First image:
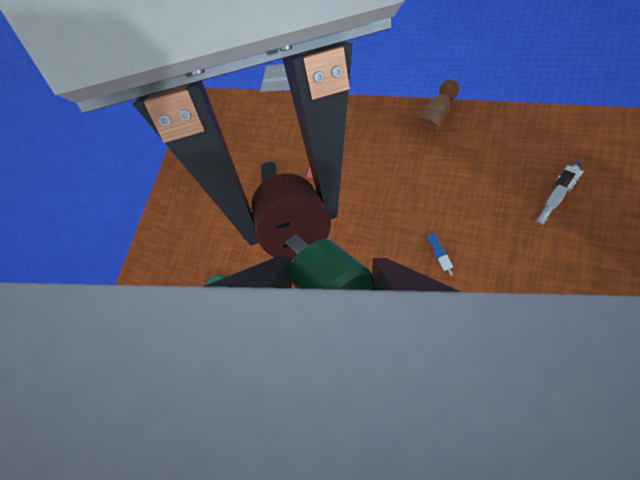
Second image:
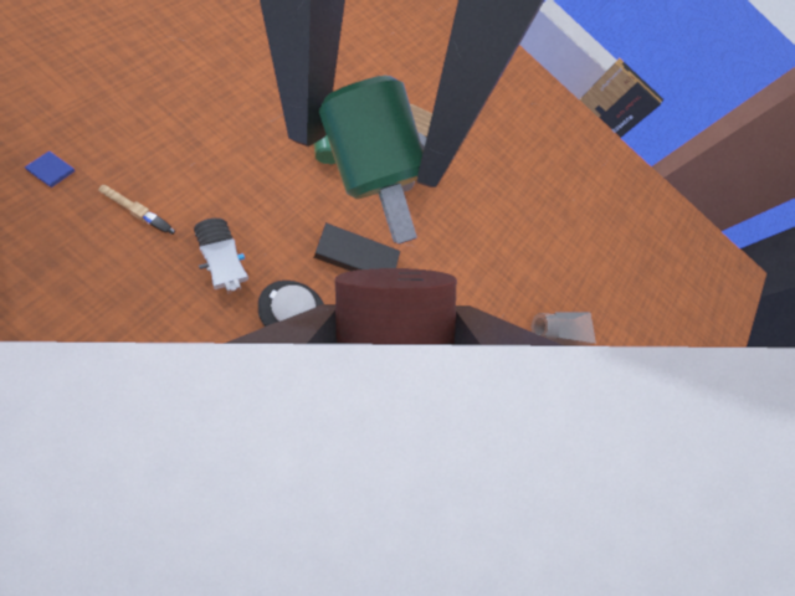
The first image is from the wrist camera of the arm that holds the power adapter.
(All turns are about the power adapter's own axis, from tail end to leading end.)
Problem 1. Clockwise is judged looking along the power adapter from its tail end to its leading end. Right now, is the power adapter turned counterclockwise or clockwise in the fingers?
Counterclockwise
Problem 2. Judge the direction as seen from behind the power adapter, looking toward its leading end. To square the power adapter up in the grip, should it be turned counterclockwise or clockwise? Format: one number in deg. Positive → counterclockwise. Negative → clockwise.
-18
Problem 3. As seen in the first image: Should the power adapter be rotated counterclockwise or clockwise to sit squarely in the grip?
Clockwise
